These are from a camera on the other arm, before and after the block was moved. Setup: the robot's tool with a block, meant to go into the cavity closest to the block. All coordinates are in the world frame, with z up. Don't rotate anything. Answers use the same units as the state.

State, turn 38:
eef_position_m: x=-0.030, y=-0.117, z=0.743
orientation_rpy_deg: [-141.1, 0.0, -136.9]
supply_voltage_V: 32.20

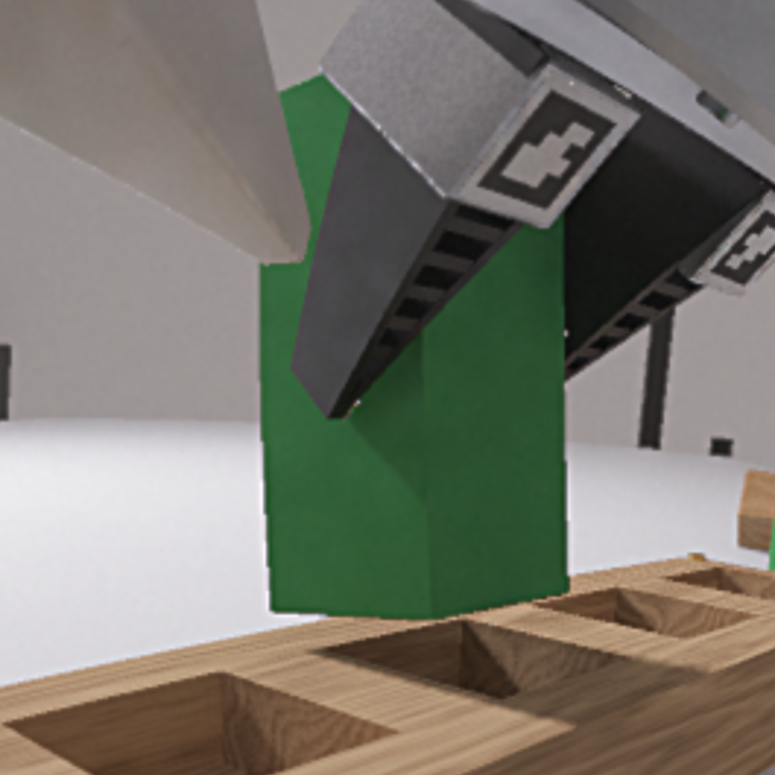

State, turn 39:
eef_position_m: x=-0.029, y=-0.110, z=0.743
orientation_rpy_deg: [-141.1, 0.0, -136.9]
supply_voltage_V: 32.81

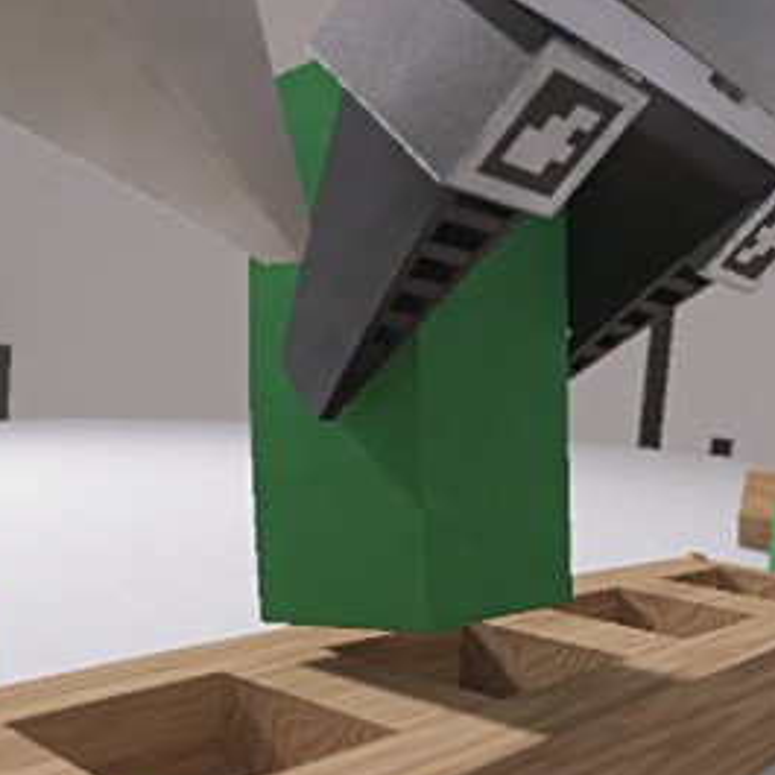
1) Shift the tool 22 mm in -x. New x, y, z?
x=-0.051, y=-0.110, z=0.743
